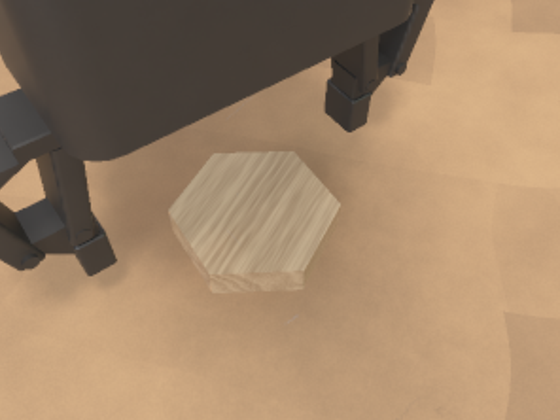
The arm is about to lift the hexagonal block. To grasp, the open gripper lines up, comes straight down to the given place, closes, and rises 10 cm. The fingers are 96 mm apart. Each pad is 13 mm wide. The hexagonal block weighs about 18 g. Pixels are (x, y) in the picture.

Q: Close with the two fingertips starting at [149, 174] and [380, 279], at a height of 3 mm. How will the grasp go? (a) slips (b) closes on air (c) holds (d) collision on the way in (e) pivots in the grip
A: c
